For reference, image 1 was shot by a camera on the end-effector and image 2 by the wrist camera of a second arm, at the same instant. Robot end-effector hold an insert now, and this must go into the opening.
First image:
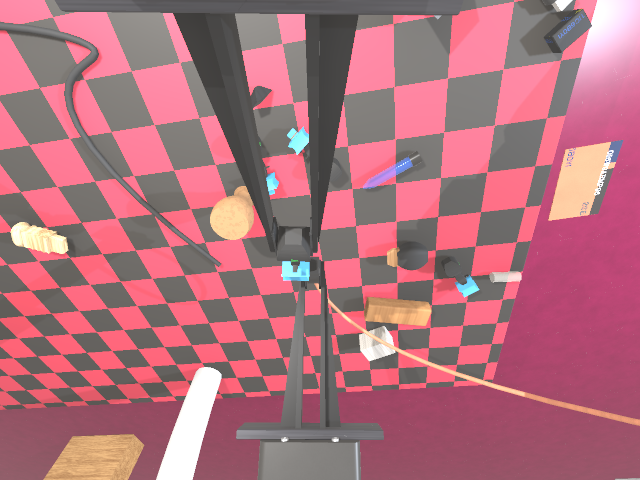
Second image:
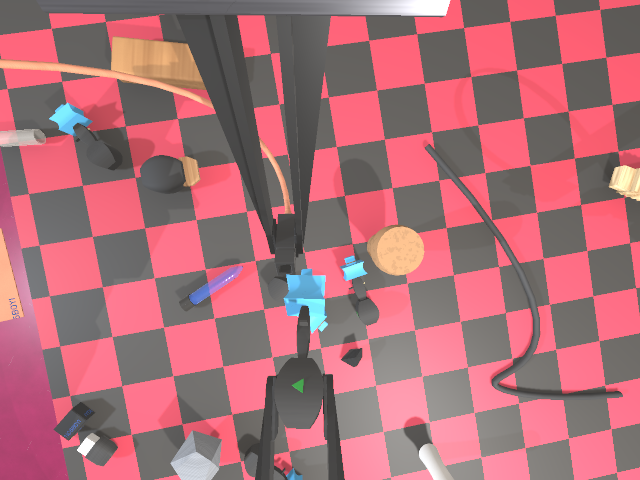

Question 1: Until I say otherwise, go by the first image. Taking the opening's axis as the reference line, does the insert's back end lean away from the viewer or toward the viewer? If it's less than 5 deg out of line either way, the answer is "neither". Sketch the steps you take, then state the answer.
If it were straight, the insert would be seen about 17° from end-on
It's seen about 15° from end-on
Its back end leans 17 - 15 = 2° toward the viewer, so its tip points away from the viewer
Final answer: neither

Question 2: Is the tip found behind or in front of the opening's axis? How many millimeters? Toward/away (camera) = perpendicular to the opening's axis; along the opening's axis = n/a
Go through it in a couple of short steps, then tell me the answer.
The first image: tip at [296, 268], opening at [312, 264]
The second image: tip at [307, 272], opening at [285, 269]
Let g be the gap along the axis, d the offset away from the first image's camera, and s the offset to the right in the first image
s ≈ -12.7 mm
In the first image it looks -1.9 mm out along the axis: 0.29 g + 0.95 d + 0.09 s = -1.9
In the second image it looks 1.3 mm out along the axis: 0.88 g + 0.45 d + 0.14 s = 1.3
Solving: g = 4.6 mm, d = -2.2 mm
Final answer: In front, 2.2 mm

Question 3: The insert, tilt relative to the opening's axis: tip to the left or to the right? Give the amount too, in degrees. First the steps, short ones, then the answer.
Tip at [296, 268]
50 mm back along its center line: [294, 247]
If it were straight, that would be at [290, 245]
The difference has a component of 3.6 px to the right
At about 1.65 px/mm, that's 3.6 / 1.65 = 2.2 mm
Its back end leans asin(2.2 / 50) = 3° that way, so its tip points to the left
Final answer: Left, 3 deg
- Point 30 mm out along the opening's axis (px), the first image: [311, 252]
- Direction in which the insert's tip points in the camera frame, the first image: [-0.05, 0.34, 0.94]
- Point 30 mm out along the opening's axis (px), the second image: [282, 323]
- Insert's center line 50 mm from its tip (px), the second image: [301, 375]
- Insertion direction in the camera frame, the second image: [-0.03, -0.83, 0.56]
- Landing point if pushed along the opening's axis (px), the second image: [307, 265]
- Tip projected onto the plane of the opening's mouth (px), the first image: [297, 270]

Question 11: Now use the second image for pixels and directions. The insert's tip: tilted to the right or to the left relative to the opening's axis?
Right

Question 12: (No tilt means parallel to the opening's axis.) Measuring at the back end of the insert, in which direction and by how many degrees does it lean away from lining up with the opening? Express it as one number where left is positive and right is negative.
+3°
